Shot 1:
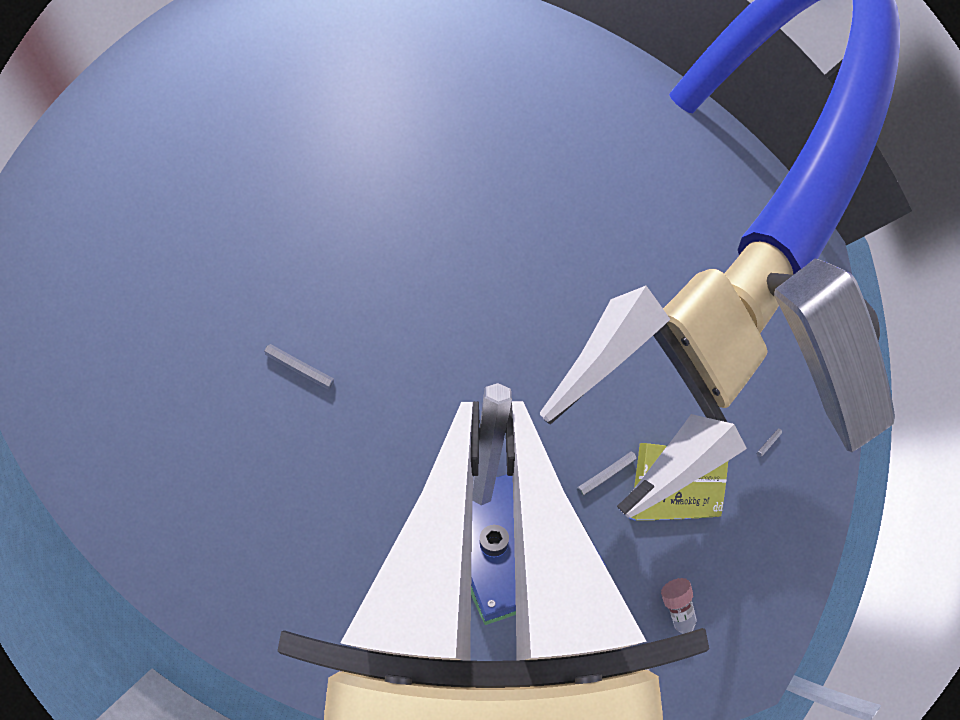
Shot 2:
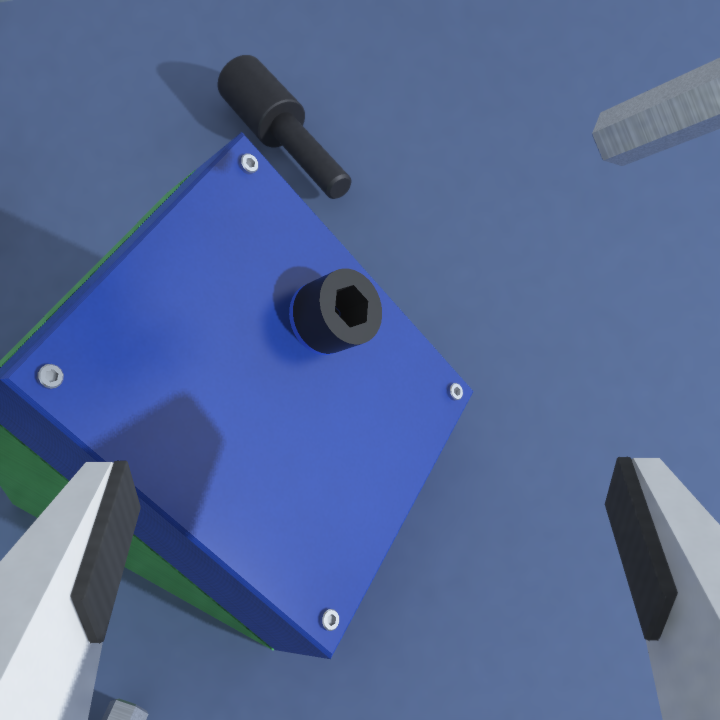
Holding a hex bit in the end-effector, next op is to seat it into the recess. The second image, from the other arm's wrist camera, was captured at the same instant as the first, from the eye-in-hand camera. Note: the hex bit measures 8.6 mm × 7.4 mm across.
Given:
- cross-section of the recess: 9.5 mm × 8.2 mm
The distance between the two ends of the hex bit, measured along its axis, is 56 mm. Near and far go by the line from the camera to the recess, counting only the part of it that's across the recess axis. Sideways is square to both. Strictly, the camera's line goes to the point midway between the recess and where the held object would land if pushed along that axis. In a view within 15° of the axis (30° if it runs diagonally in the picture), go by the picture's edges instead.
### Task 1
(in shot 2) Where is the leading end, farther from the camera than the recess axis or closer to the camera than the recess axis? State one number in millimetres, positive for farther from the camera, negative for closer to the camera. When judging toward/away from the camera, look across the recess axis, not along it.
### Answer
6.0
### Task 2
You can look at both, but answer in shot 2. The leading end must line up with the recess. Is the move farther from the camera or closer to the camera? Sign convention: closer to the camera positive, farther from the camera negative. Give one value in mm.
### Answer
6.0
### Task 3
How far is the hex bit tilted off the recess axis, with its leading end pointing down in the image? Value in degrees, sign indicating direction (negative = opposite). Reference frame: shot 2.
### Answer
-2
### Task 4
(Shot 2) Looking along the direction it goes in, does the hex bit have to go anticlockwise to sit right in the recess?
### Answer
Yes
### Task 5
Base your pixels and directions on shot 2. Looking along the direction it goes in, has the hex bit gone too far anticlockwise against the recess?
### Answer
No
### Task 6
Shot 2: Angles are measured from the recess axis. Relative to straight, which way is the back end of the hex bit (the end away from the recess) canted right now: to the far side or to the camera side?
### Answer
Camera side
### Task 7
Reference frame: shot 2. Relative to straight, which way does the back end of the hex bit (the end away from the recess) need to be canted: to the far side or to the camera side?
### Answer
Far side
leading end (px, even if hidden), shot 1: (481, 496)
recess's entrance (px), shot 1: (494, 537)
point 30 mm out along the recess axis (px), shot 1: (495, 514)
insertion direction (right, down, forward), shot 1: [-0.01, 0.78, 0.63]
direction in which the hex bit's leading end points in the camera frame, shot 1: [-0.10, 0.80, 0.60]
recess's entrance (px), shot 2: (351, 306)
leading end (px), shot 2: (608, 140)
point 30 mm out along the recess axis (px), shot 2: (453, 265)
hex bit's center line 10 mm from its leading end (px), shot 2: (666, 116)
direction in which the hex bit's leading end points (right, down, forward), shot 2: [-0.56, 0.12, 0.82]
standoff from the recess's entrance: 62.9 mm
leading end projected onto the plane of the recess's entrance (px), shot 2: (355, 260)
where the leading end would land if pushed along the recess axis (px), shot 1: (482, 550)
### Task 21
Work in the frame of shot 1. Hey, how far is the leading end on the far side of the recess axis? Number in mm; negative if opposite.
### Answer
-8.1
